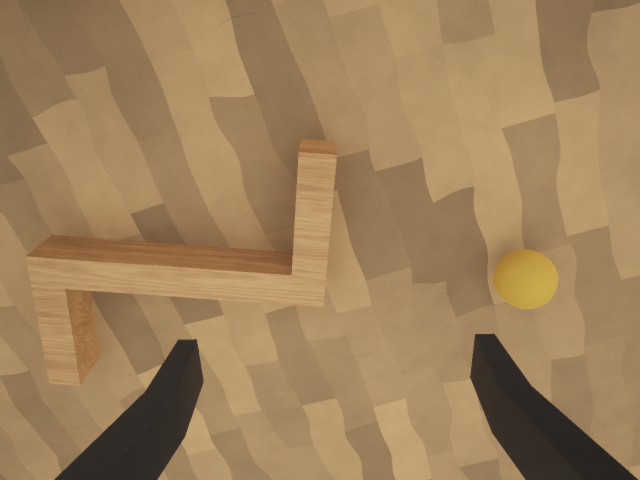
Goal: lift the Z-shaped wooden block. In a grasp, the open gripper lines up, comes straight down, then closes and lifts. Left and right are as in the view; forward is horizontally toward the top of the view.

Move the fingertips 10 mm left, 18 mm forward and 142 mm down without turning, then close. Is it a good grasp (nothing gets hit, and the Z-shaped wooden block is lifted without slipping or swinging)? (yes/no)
yes

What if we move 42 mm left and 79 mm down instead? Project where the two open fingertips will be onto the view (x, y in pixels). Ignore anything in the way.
(137, 230) and (306, 226)

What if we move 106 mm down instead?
(257, 206) and (407, 202)
